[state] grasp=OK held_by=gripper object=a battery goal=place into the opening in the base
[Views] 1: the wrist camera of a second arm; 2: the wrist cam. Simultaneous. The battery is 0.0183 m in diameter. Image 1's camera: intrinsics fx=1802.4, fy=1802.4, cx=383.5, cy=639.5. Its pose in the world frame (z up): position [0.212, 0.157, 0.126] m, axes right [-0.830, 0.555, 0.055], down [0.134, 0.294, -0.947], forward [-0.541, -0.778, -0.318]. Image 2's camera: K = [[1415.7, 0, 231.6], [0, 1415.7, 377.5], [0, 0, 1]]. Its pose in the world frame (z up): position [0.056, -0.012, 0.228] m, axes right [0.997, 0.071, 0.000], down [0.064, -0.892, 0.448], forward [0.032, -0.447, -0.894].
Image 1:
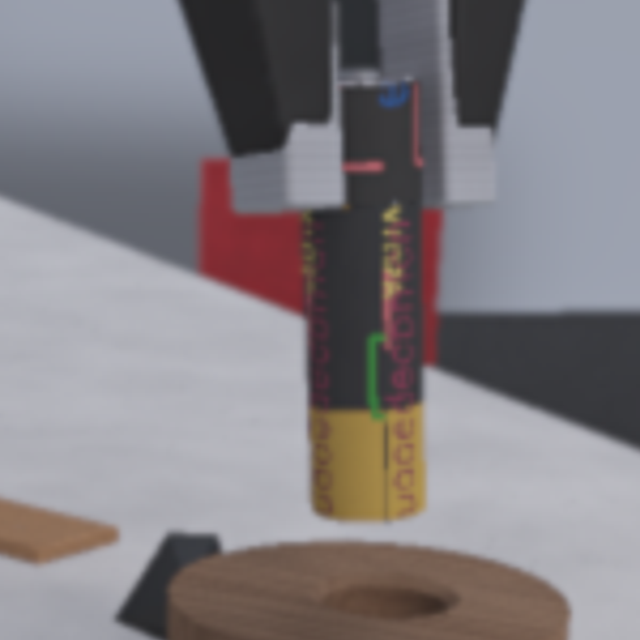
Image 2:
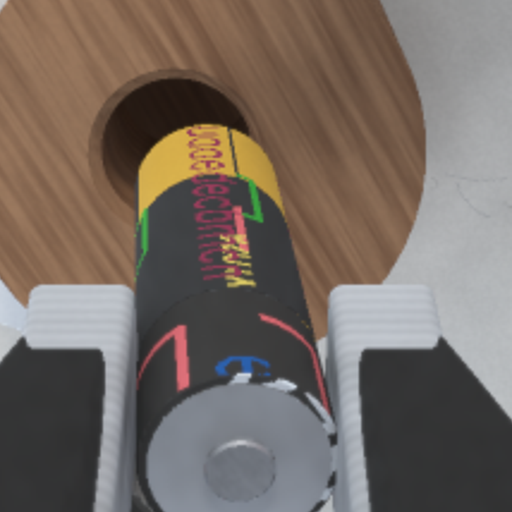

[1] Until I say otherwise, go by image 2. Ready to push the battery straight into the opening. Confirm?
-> Not yet. Tilt the battery's rear end 4° to the left and 2° toward the viewer, pivoting on its tip. Move the battery 4.3 mm to the left. Then guide it straight in.
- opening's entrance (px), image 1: [385, 594]
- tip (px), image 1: [368, 509]
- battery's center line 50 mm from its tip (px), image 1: [360, 185]
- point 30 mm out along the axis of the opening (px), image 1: [395, 412]
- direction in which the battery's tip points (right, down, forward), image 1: [0.02, 0.95, 0.32]
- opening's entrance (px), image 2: [176, 156]
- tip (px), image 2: [206, 192]
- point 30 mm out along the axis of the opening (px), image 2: [167, 234]
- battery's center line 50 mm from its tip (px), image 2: [229, 382]
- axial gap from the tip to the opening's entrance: 14.7 mm
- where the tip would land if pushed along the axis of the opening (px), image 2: [207, 156]
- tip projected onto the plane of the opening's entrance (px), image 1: [363, 598]

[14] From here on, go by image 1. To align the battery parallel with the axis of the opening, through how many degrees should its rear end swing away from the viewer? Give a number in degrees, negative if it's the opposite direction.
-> 0
